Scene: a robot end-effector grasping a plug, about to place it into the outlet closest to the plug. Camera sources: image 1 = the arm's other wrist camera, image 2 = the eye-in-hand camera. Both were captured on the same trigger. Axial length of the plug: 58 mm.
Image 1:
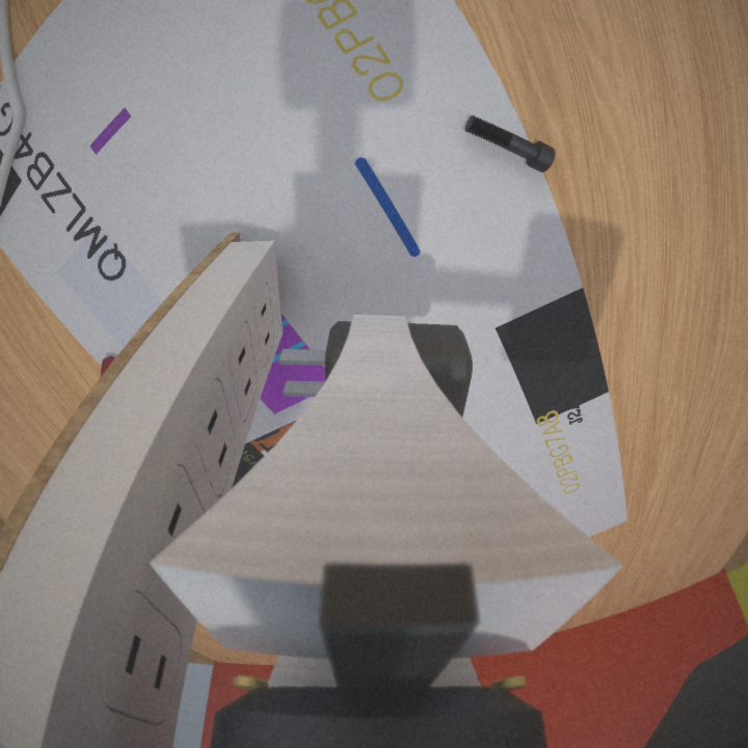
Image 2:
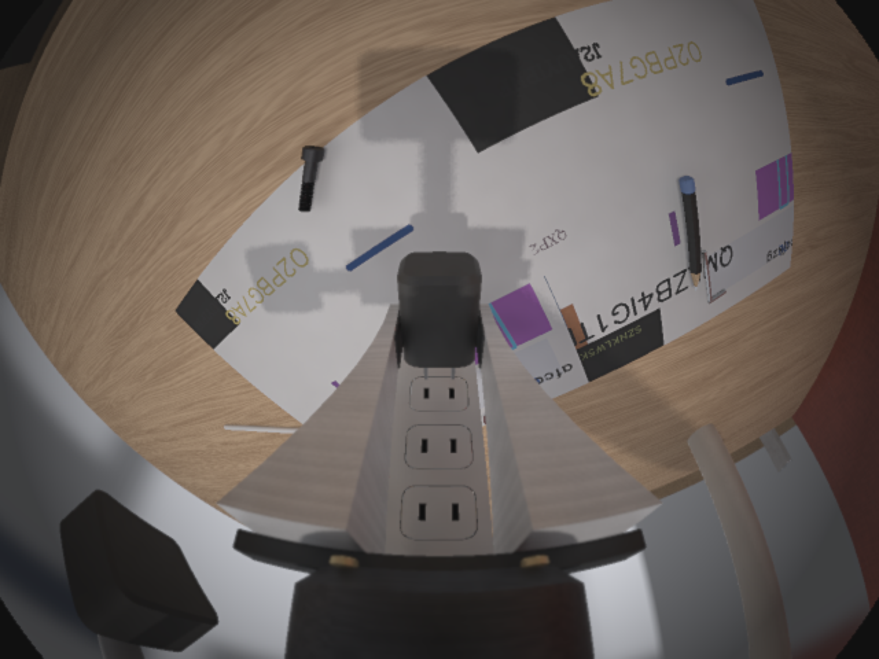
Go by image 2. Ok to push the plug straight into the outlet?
Yes. It's lined up and straight, so guide it straight in.
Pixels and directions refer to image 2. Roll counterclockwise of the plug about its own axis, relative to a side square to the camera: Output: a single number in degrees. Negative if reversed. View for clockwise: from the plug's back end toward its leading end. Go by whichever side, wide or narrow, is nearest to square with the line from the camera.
0
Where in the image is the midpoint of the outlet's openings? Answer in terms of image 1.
(244, 371)
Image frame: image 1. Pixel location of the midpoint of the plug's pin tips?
(282, 372)
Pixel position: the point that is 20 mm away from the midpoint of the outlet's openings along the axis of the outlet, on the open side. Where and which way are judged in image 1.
(304, 373)
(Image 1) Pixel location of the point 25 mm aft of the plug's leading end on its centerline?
(359, 374)
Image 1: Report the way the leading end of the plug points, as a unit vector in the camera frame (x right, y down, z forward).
[-1.00, -0.03, -0.02]
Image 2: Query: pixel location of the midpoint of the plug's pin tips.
(439, 375)
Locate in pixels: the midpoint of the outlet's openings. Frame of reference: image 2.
(439, 393)
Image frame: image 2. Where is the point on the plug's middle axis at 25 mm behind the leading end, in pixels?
(439, 334)
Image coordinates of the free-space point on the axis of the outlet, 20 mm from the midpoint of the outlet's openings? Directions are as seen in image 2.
(438, 364)
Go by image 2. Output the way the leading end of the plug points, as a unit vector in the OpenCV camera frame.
[0.00, 0.79, 0.61]
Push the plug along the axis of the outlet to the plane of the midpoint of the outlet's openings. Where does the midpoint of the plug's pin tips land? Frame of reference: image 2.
(439, 393)
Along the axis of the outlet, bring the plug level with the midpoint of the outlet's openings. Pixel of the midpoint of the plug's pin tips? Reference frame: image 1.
(245, 371)
